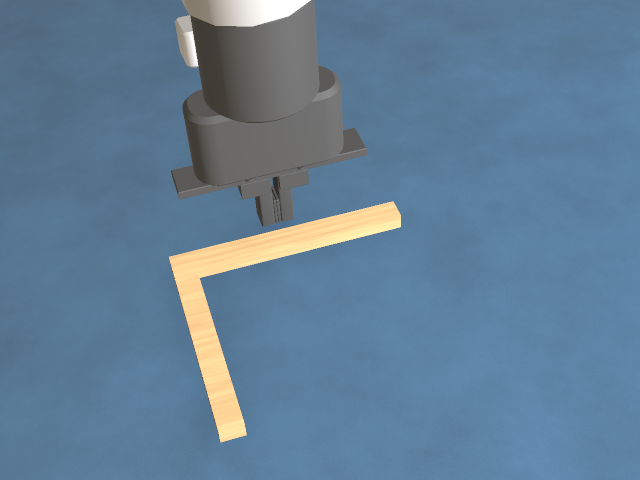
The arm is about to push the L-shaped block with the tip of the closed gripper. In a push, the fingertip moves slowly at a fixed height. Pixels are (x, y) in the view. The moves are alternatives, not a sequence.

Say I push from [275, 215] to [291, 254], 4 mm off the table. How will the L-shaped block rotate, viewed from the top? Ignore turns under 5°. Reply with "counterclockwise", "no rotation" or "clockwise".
clockwise

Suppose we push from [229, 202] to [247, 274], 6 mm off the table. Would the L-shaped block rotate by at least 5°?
No.

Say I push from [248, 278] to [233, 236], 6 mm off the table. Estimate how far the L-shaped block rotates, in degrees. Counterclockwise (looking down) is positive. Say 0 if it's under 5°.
0
